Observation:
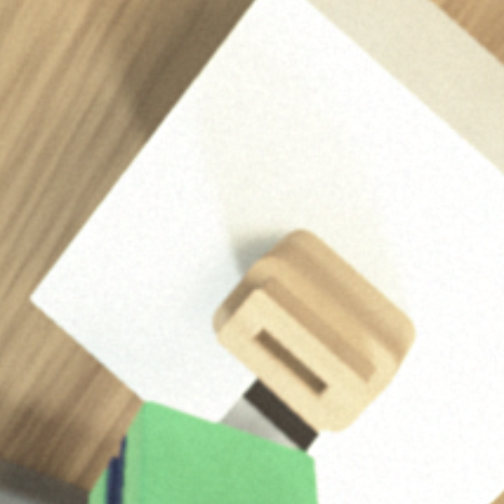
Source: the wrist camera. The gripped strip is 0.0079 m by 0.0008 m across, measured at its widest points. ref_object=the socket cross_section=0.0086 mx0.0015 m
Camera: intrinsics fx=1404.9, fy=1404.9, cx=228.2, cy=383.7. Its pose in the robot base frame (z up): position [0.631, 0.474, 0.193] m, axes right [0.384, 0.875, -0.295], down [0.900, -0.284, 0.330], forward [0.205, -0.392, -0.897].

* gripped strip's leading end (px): [286, 408]
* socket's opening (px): [290, 362]
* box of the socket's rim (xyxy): [252, 327, 327, 396]
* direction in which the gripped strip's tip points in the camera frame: [0.40, -0.44, 0.80]
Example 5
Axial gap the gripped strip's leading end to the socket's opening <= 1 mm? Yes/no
no
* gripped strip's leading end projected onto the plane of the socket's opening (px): [311, 374]
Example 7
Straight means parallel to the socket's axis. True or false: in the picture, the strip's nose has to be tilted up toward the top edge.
False
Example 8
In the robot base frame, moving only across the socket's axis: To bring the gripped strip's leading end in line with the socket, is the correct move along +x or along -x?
-x
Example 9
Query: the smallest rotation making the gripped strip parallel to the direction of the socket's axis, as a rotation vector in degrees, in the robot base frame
[-9, -5, 0]
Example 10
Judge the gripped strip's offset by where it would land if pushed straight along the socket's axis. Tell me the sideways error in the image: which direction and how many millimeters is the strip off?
Right, 2.2 mm
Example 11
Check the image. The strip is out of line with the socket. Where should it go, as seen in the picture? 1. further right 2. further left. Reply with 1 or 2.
2
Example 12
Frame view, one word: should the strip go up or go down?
up
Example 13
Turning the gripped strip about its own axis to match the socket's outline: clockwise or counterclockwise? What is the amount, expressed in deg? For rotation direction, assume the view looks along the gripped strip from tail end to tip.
1° counterclockwise
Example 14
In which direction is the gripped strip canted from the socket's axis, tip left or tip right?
right
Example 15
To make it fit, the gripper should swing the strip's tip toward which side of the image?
Left
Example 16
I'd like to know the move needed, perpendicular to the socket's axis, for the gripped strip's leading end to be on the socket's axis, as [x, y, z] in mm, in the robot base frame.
[-1.9, -1.6, 0.0]
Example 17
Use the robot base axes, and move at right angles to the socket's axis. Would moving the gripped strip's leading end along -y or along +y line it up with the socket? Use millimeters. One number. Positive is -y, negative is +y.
1.6
